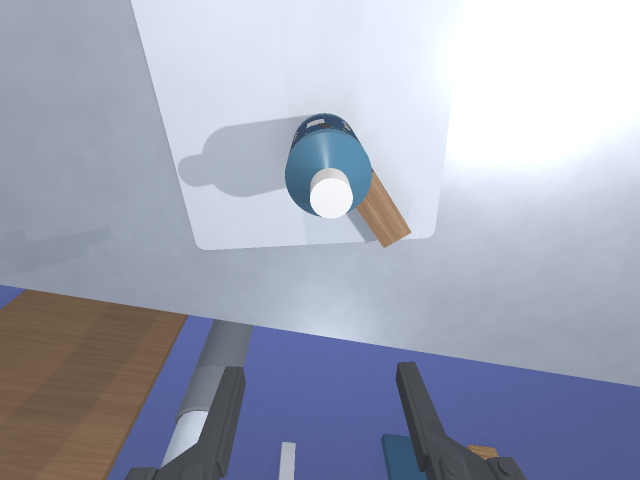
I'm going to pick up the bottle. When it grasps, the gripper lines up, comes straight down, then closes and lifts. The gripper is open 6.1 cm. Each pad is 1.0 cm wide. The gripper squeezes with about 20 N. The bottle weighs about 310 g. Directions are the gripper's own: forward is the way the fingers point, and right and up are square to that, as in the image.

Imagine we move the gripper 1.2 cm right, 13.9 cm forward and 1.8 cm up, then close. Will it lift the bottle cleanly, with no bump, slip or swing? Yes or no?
No
